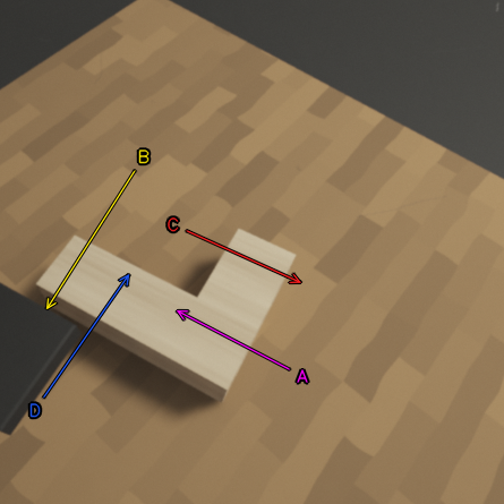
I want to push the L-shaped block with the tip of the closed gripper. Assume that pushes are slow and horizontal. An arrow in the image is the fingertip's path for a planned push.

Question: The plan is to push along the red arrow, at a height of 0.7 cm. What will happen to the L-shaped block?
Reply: It slides, and turns clockwise by about 40° (seen from above).
